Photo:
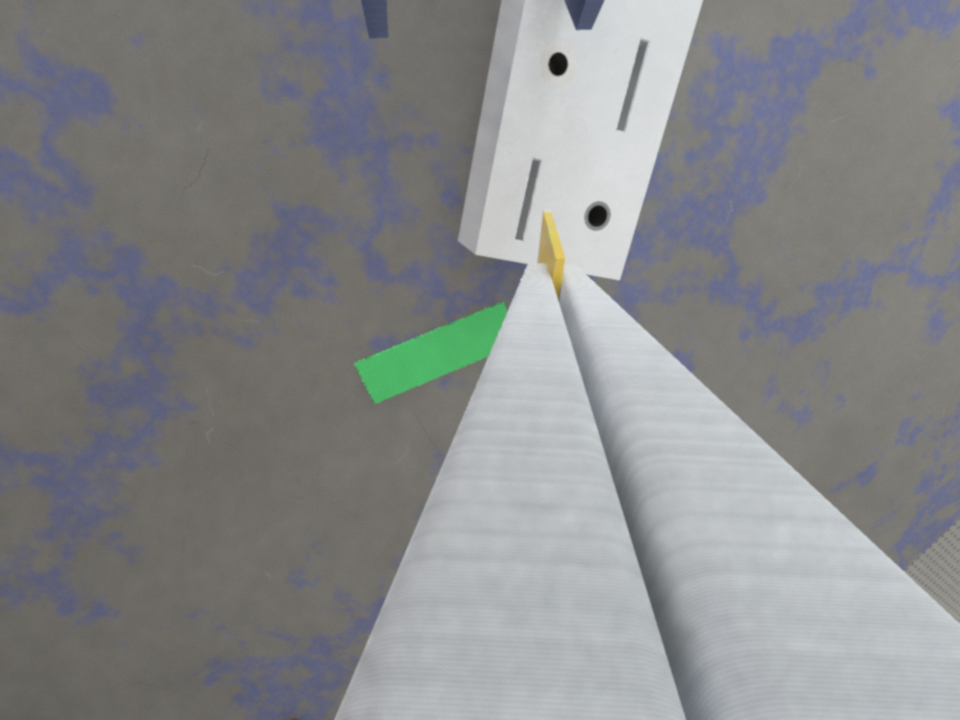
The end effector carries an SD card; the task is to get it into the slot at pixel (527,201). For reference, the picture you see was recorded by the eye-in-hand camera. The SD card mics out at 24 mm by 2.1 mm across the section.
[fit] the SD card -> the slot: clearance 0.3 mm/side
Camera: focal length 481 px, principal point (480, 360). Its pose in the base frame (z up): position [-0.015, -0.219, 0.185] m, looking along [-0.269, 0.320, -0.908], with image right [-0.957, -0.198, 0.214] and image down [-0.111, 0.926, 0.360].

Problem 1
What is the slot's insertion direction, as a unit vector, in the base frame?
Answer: [0.00, 0.00, -1.00]
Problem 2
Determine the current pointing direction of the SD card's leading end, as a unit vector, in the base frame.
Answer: [-0.18, -0.27, -0.94]
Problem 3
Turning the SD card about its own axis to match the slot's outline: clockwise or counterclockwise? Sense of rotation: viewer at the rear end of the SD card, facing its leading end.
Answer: Clockwise
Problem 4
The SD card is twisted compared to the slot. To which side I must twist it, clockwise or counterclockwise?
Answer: Clockwise
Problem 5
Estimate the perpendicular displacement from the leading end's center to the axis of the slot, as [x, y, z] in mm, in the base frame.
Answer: [-0.8, -12.5, 0.0]
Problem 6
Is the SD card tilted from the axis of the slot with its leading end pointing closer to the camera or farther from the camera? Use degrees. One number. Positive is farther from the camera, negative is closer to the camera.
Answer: +9
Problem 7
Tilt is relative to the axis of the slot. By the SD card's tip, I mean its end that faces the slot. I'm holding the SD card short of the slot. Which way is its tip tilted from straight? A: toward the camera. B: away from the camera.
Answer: B
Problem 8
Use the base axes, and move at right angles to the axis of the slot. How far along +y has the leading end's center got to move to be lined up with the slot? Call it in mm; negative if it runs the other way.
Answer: -12.5
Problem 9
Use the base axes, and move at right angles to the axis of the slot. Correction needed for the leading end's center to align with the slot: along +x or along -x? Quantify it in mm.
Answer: -x, 0.8 mm
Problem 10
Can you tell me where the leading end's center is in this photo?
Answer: (541, 252)
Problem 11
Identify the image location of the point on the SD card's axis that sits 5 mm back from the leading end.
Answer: (543, 260)
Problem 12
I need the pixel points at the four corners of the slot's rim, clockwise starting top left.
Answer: (532, 158), (541, 160), (522, 241), (515, 239)
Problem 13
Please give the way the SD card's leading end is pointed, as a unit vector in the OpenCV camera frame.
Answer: [0.03, -0.57, 0.82]
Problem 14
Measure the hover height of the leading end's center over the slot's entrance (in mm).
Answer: 24.9 mm
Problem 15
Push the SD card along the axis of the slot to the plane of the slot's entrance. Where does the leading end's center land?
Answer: (516, 240)
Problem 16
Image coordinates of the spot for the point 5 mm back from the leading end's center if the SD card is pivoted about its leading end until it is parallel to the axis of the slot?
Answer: (548, 255)
